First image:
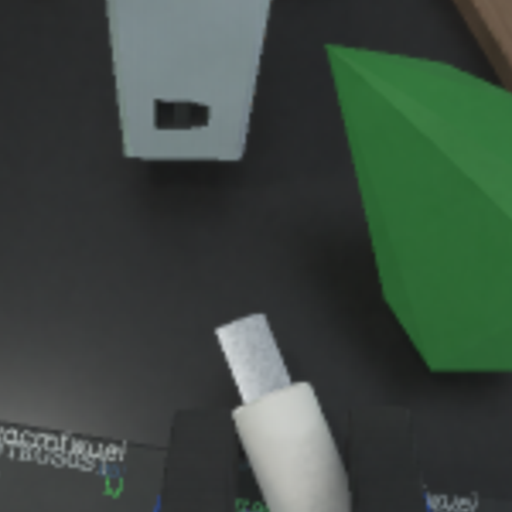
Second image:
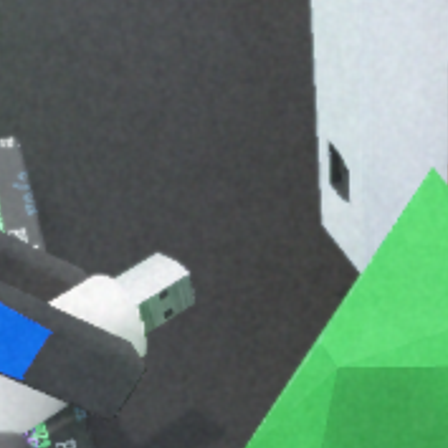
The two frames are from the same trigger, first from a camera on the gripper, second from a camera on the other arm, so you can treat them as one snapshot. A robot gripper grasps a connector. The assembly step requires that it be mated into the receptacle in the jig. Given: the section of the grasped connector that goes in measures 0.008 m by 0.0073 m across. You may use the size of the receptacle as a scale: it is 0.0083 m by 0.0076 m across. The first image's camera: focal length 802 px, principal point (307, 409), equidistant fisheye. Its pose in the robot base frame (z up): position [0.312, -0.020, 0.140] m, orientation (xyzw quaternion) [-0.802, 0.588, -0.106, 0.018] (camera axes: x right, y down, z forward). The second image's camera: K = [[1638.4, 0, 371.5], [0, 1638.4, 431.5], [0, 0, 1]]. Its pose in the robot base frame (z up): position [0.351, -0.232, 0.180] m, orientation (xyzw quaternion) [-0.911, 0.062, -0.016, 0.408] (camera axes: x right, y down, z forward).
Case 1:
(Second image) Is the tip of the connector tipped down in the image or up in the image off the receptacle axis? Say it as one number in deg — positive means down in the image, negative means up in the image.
-14
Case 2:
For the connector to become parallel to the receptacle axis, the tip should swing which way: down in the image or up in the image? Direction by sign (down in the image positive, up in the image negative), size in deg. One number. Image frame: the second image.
14
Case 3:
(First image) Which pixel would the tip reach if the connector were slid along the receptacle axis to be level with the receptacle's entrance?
(242, 131)
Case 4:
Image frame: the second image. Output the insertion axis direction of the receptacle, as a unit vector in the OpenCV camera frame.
[0.91, -0.29, 0.30]
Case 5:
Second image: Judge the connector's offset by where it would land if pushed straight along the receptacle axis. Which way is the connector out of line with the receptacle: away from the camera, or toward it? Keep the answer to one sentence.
It is out of line toward the camera.
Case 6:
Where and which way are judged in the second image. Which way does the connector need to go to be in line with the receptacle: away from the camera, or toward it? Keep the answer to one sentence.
It needs to go away from the camera.
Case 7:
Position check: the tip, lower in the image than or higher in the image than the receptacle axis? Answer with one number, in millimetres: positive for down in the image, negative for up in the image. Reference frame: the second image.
10
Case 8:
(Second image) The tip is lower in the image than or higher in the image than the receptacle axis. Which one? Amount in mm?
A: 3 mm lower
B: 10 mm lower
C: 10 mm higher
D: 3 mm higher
B
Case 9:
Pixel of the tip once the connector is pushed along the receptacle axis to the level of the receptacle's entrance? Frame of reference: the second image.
(364, 228)
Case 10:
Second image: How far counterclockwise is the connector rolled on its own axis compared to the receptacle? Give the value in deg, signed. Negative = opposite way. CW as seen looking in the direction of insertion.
8
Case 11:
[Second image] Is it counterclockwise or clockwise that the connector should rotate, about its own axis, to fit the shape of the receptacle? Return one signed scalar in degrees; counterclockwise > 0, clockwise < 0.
-8
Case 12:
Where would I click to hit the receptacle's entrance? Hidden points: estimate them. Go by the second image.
(339, 174)
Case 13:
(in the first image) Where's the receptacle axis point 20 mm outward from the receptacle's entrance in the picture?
(176, 232)
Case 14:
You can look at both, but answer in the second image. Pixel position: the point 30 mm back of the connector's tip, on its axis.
(28, 372)
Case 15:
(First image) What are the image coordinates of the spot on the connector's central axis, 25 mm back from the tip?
(302, 480)
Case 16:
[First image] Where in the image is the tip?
(240, 324)
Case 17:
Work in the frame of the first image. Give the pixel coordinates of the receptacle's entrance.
(181, 115)
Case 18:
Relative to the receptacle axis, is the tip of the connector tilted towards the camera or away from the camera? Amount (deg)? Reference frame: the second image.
away, 17 degrees
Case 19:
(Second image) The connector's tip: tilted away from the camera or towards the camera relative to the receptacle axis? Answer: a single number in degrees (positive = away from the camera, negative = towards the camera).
17
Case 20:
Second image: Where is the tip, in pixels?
(178, 280)
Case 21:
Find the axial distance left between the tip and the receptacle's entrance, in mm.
33 mm
